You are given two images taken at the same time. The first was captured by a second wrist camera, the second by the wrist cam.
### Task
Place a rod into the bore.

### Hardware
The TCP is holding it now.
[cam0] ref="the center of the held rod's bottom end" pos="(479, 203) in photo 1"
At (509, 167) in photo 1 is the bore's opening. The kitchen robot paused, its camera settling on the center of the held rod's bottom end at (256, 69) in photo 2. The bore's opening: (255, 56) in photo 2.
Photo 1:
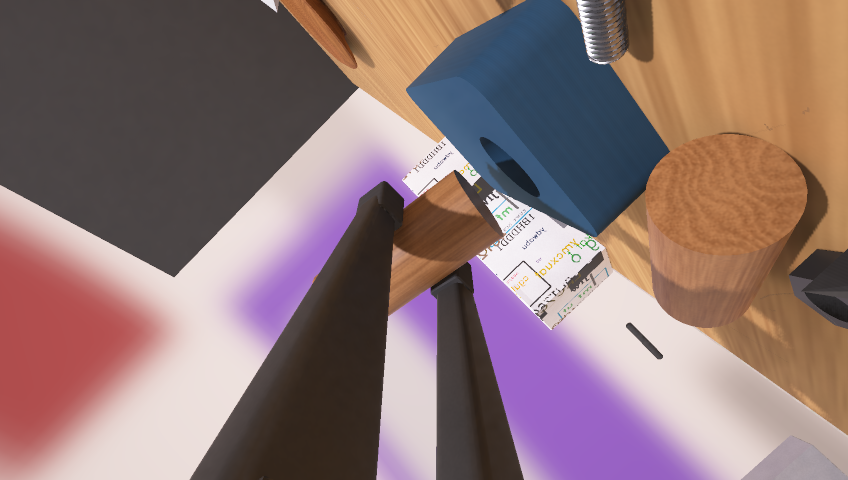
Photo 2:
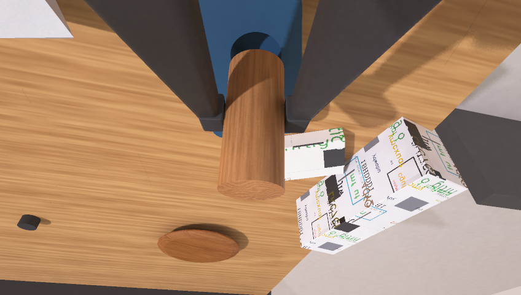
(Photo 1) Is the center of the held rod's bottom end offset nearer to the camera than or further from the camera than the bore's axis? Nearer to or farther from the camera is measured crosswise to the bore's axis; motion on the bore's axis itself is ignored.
Nearer
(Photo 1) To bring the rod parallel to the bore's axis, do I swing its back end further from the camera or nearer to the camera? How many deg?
Nearer, 12°
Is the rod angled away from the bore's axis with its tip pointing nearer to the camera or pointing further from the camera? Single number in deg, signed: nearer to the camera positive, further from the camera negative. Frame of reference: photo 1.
12
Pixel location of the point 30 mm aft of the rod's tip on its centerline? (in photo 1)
(405, 256)
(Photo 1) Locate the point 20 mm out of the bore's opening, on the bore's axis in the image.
(463, 212)
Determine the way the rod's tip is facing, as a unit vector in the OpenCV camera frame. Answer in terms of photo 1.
[0.78, -0.57, -0.27]
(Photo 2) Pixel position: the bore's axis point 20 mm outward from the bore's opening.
(255, 80)
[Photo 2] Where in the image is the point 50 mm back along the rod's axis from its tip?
(252, 167)
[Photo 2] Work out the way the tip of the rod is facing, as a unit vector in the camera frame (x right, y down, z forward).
[0.04, -0.90, 0.43]
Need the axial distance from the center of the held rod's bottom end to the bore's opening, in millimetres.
14.7 mm
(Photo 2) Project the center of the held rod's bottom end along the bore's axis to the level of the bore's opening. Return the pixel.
(256, 52)
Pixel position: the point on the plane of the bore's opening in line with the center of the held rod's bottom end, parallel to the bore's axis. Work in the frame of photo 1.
(512, 169)
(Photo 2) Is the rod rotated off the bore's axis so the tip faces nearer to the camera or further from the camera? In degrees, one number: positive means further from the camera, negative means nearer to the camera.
-15
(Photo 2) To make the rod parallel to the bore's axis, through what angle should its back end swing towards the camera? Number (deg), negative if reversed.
15
